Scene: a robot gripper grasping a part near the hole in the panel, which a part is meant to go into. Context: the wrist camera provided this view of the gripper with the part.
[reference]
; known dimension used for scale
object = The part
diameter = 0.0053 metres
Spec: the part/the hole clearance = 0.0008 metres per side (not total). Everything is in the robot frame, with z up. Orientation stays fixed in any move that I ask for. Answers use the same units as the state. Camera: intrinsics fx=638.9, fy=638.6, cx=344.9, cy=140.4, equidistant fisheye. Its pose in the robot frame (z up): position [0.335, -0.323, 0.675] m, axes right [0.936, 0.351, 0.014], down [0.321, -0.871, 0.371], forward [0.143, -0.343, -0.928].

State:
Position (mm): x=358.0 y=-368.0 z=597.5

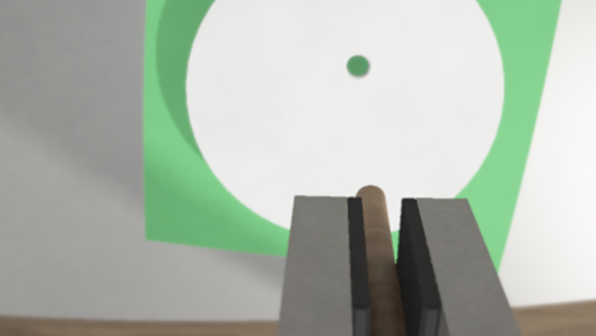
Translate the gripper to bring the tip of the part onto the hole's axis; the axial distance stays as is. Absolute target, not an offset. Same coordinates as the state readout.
x=358.7 y=-367.9 z=597.5
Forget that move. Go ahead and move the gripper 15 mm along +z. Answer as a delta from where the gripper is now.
x=0.0 y=0.0 z=15.0
